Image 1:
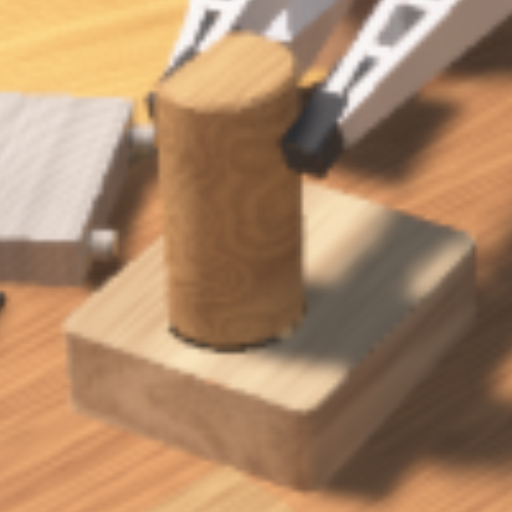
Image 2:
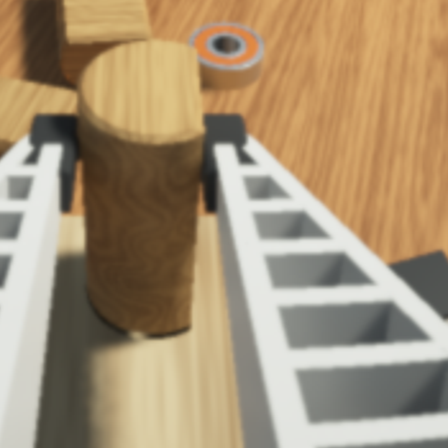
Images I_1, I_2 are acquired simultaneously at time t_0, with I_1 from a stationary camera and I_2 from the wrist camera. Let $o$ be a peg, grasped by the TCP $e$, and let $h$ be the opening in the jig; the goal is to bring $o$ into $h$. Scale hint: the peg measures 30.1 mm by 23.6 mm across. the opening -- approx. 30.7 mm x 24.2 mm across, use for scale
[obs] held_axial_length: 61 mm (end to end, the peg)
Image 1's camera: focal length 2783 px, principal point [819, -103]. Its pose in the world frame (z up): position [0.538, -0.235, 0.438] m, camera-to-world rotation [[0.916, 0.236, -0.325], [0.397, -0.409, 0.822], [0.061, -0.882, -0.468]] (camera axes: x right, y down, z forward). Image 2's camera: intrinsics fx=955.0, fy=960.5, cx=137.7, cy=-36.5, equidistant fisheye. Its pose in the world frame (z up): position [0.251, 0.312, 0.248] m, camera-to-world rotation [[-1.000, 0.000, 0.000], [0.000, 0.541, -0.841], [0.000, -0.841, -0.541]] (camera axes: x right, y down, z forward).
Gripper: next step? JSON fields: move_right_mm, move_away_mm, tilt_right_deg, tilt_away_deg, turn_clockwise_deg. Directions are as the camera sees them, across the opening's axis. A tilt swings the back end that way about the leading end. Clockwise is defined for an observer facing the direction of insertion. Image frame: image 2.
{"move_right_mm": 0.0, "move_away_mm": 0.0, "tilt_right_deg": 0, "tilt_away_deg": 0, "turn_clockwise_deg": 0}

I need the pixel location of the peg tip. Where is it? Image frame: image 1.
[235, 306]

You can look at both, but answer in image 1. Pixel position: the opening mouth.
[235, 309]

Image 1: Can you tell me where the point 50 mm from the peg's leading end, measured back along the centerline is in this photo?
[226, 110]

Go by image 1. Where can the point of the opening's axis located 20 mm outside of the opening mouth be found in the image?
[232, 233]

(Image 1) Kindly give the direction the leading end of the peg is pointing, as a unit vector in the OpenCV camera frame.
[-0.06, 0.88, 0.47]

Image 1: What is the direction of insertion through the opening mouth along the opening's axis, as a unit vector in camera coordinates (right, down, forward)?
[-0.06, 0.88, 0.47]

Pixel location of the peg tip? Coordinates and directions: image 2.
[152, 284]

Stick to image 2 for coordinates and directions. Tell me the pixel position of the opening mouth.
[152, 286]

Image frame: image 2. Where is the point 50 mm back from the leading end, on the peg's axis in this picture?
[154, 126]

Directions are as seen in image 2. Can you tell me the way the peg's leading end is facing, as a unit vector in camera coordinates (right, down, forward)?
[0.00, 0.84, 0.54]

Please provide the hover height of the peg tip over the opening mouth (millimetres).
0.8 mm

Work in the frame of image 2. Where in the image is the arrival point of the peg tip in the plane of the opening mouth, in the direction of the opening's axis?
[152, 286]

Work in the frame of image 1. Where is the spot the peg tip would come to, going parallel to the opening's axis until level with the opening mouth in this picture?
[235, 309]
